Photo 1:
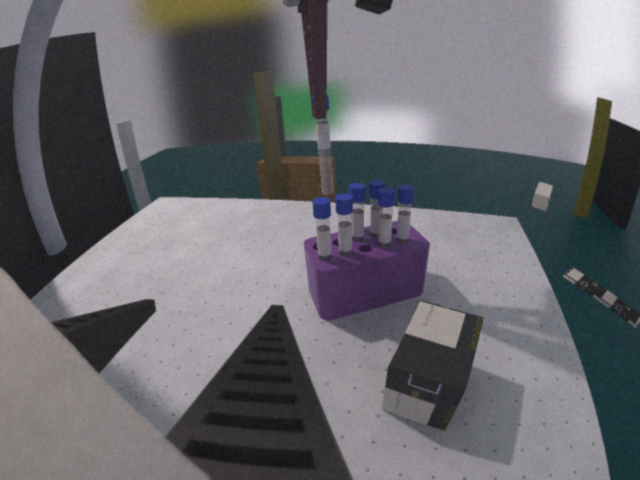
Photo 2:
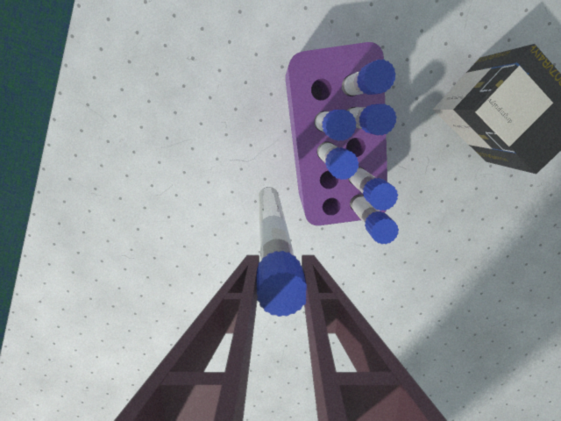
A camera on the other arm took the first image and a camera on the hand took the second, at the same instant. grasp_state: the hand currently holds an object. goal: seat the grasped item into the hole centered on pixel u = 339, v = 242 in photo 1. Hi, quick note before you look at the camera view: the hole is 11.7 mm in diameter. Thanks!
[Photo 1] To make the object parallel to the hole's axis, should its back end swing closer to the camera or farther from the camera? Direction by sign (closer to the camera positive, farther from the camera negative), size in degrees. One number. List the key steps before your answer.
If it were straight, the object would be seen about 68° from end-on
It's seen about 64° from end-on
Its back end leans 68 - 64 = 4° closer to the camera, so its tip points farther from the camera
Final answer: -4
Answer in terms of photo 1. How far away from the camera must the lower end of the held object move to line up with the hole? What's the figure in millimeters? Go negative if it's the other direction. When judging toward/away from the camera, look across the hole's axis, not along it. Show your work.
Photo 1: tip at (328, 192), hole at (339, 242)
Photo 2: tip at (268, 196), hole at (329, 179)
Let g be the gap along the axis, d the offset away from photo 1's camera, and s the offset to the right in photo 1
s ≈ -7.3 mm
In photo 1 it looks 45.6 mm out along the axis: 0.85 g + 0.52 d + 0.01 s = 45.6
In photo 2 it looks -12.7 mm out along the axis: 0.27 g - 0.72 d - 0.64 s = -12.7
Solving: g = 31.7 mm, d = 36.0 mm
Final answer: -36.0
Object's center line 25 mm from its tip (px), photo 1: (326, 167)
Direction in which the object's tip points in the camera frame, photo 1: [0.07, 0.81, 0.58]
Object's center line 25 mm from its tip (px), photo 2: (270, 212)
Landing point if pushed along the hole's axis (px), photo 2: (269, 182)
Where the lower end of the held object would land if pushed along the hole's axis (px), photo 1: (329, 223)
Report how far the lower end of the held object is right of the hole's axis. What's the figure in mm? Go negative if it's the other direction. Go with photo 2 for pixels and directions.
-36.8
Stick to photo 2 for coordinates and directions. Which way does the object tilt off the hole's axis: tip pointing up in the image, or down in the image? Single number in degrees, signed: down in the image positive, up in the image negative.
-2
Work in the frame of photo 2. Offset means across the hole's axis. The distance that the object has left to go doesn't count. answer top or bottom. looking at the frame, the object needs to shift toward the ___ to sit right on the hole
top
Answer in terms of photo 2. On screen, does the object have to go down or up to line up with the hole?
Up
